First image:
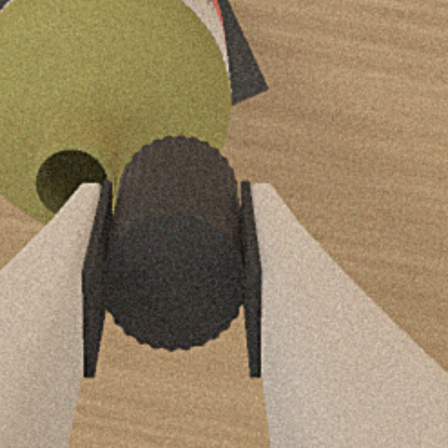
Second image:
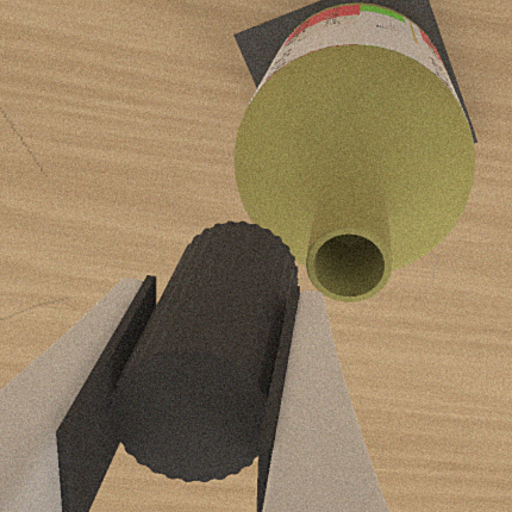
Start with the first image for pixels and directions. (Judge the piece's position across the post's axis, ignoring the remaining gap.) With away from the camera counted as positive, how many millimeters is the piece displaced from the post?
-3.2 mm
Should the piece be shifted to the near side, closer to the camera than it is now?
No
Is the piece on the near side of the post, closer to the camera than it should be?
Yes
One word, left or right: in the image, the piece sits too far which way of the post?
right
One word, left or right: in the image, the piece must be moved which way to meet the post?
left
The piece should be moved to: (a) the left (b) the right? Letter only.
a
